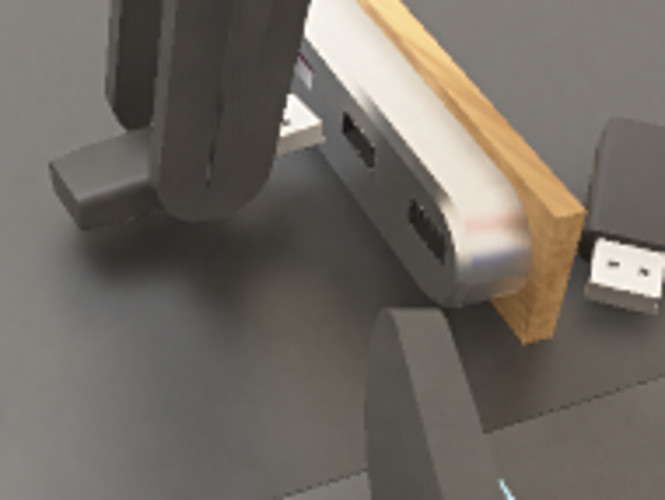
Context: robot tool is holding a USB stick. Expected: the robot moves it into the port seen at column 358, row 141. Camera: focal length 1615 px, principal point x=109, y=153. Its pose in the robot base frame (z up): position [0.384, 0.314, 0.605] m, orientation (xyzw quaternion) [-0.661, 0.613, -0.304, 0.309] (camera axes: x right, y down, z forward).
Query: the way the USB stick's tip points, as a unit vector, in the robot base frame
[0.43, -0.90, 0.11]

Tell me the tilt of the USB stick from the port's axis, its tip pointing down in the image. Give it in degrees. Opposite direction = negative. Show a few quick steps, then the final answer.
Tip at x=308, y=117
30 mm back along its center line: x=160, y=165
If it were straight, that would be at x=157, y=148
The difference has a component of 17.5 px down in the image
At about 5.52 px/mm, that's 17.5 / 5.52 = 3.2 mm
Its tail end leans asin(3.2 / 30) = 6° that way, so its tip points up in the image
So: -6

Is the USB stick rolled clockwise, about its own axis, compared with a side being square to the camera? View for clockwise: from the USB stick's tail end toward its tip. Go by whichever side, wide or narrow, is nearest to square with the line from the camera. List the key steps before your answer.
Across its tip, its midline runs from x=307, y=106 to x=308, y=127
Square to the camera, that would run from x=304, y=105 to x=311, y=128
So it's rolled about 35° clockwise
So: Yes

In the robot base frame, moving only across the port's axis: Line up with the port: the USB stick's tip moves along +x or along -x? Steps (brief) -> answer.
Move down in the image ≈ 6.2 mm, along [-0.61, -0.26, -0.75]
Move farther from the camera ≈ -8.3 mm, along [0.69, 0.30, -0.66]
x: 6.2 × -0.61 + -8.3 × 0.69 = -9.5 mm
So: -x

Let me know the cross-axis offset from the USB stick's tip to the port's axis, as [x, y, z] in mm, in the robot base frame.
[-9.5, -4.1, 0.8]

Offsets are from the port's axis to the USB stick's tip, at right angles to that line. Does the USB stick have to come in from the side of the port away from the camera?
Yes

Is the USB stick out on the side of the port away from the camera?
Yes

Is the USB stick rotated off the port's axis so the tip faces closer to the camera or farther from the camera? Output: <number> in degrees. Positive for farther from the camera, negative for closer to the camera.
-2

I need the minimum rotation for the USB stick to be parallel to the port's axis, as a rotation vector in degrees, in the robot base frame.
[6, 2, -2]

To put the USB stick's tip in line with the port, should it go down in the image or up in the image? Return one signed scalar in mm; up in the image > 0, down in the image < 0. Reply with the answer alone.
-6.2

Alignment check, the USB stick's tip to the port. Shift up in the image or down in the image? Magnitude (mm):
6.2 mm down
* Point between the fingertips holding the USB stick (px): x=180, y=168
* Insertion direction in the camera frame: [0.94, -0.19, 0.28]
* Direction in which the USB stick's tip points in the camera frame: [0.92, -0.30, 0.24]
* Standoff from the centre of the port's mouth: 5.2 mm
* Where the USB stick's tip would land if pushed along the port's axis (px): x=333, y=112
